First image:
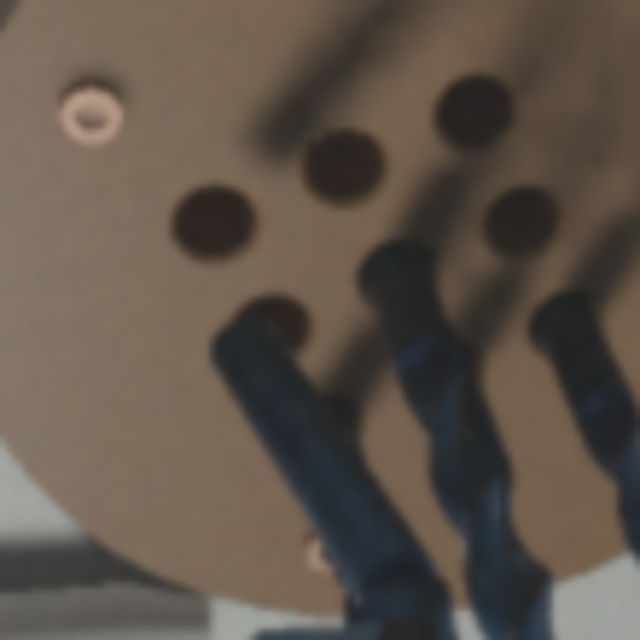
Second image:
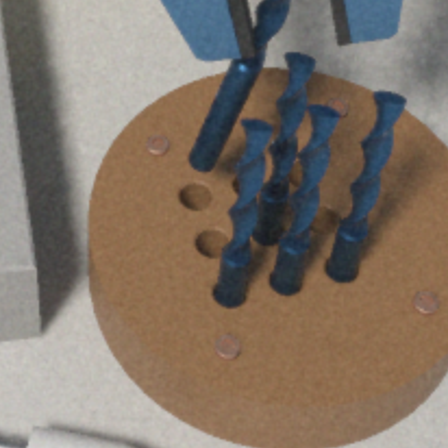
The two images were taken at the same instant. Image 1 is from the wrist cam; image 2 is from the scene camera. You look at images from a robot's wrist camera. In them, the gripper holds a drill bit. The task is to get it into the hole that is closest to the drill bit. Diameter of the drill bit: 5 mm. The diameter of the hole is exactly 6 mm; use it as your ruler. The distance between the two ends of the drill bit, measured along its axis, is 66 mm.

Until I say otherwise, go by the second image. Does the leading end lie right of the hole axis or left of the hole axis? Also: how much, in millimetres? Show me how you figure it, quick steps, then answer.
Leading end at (201, 162), hole at (195, 195)
Gap along the axis ≈ 13.6 mm
Pushed straight in, it lands at (196, 204)
Its miss has a component of 1.6 px right
Scale that way ≈ 5.49 px/mm
Offset = 1.6 / 5.49 = 0.3 mm
Answer: 0.3 mm right
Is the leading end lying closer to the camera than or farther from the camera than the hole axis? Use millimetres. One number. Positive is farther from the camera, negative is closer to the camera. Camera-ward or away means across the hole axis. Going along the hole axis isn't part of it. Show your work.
The second image: leading end at (201, 162), hole at (195, 195)
The first image: leading end at (242, 344), hole at (215, 223)
Let g be the gap along the axis, d the offset away from the second image's camera, and s the offset to the right in the second image
s ≈ 0.3 mm
In the second image it looks 5.9 mm out along the axis: 0.55 g + 0.84 d = 5.9
In the first image it looks 8.4 mm out along the axis: 0.49 g - 0.86 d + 0.13 s = 8.4
Solving: g = 13.7 mm, d = -1.9 mm
Answer: -1.9
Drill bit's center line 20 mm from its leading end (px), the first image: (343, 500)
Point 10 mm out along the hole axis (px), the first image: (231, 293)
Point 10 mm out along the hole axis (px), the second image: (199, 164)
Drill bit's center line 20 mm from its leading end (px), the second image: (232, 95)
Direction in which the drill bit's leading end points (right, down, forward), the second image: [-0.15, 0.61, 0.78]
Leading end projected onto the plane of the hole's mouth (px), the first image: (220, 245)
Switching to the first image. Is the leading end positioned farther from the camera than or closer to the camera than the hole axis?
Farther
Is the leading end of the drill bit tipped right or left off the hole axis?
Left
